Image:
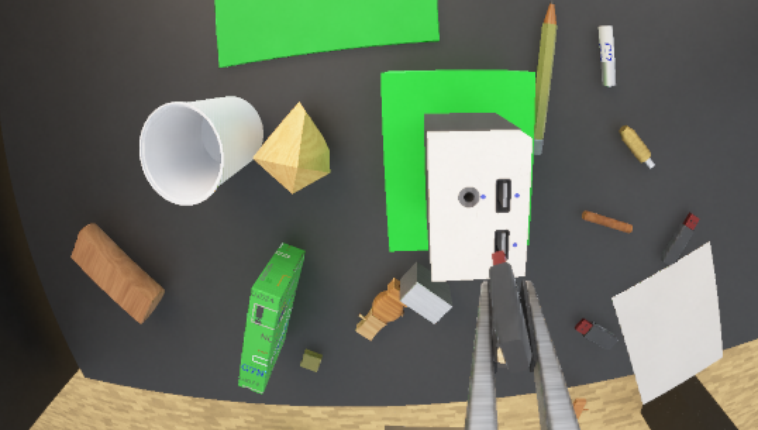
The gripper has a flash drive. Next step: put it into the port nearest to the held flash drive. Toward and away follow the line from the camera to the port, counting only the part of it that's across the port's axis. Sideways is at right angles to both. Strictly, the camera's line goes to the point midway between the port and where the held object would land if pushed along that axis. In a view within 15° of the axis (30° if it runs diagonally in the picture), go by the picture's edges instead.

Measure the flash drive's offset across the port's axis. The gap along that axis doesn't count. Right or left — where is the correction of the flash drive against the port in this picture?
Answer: Right
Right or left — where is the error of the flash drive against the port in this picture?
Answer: Left
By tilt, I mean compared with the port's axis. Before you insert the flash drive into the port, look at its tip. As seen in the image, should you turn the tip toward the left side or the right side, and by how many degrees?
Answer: The left side, 6 degrees
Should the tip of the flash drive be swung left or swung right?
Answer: It should be swung left.
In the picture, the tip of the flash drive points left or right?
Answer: right
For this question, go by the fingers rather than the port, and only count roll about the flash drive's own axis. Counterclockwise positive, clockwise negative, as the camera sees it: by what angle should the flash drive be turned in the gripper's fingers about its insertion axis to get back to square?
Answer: -17°
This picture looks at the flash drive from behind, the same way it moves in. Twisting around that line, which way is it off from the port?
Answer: Counterclockwise.
